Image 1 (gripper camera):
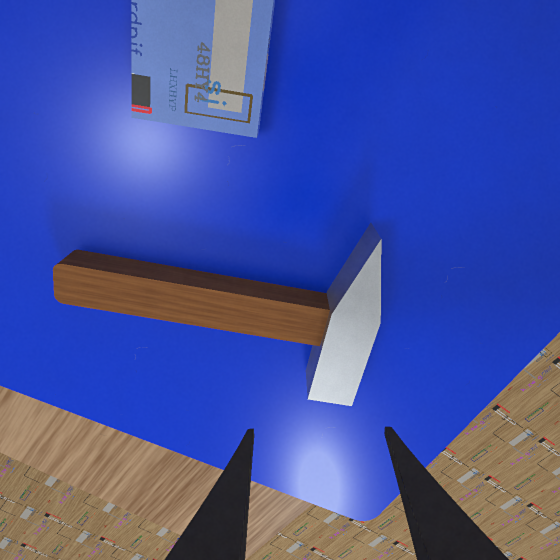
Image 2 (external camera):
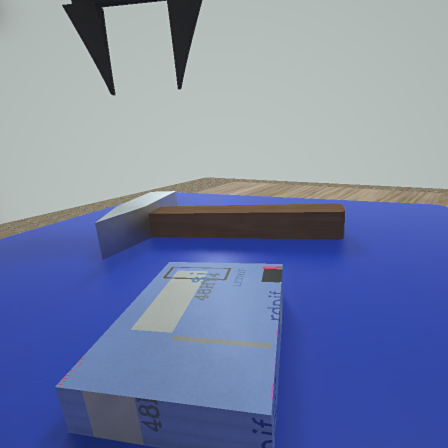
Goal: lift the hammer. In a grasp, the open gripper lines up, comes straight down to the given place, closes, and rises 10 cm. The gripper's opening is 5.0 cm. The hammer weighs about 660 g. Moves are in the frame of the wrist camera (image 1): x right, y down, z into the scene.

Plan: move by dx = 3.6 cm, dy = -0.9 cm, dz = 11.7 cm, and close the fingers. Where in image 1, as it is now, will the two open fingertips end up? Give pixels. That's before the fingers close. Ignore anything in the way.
(318, 354) and (394, 352)

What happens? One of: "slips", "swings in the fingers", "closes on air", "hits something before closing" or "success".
hits something before closing

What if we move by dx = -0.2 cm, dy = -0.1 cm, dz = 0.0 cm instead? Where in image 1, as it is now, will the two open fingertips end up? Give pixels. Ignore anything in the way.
(247, 429) and (378, 427)

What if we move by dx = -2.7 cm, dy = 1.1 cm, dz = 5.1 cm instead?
(206, 416) and (304, 414)
